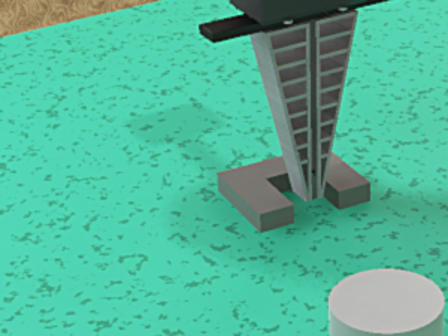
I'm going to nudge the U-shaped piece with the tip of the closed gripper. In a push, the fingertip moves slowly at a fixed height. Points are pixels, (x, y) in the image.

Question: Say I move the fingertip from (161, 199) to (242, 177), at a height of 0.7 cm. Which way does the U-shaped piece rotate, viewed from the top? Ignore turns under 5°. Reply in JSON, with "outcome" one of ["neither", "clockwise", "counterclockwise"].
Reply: {"outcome": "clockwise"}
